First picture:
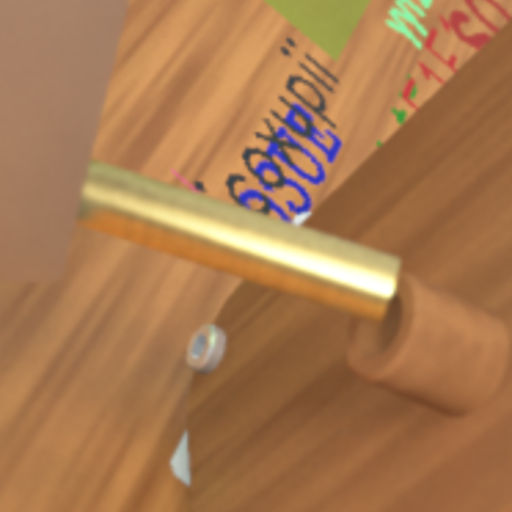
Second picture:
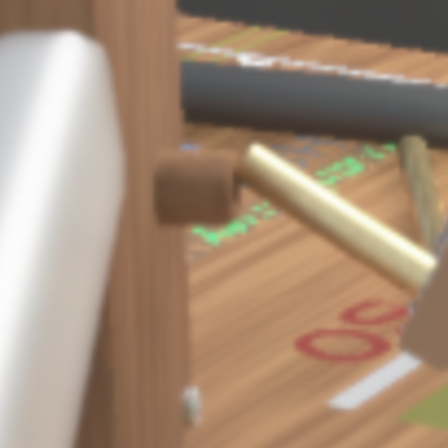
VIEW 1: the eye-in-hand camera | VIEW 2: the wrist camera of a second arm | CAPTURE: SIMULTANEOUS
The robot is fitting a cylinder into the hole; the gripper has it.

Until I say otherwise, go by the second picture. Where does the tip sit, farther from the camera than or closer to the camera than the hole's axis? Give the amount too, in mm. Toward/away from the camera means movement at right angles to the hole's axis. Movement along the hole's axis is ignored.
closer, 1.2 mm
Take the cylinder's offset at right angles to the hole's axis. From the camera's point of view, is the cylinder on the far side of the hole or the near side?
The near side
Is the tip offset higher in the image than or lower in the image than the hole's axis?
higher
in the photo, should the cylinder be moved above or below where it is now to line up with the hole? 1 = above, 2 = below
2
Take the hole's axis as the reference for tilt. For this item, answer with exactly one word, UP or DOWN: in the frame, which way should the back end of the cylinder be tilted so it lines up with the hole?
UP
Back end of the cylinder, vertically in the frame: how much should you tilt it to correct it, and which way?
31°, up
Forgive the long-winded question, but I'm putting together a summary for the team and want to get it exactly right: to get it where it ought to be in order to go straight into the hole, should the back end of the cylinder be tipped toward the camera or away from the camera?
Away
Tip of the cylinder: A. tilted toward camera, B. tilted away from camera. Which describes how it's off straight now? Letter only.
B
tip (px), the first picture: (390, 291)
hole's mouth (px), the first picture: (379, 324)
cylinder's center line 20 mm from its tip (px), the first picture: (134, 207)
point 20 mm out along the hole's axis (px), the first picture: (158, 227)
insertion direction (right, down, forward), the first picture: [0.84, 0.38, 0.39]
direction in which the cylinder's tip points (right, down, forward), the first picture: [0.94, 0.30, -0.17]
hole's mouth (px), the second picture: (236, 188)
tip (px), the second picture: (248, 163)
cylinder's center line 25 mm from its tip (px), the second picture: (419, 276)
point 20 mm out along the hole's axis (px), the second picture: (406, 189)
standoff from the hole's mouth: 1.6 mm
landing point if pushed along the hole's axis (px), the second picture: (235, 163)
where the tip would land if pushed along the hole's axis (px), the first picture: (406, 298)
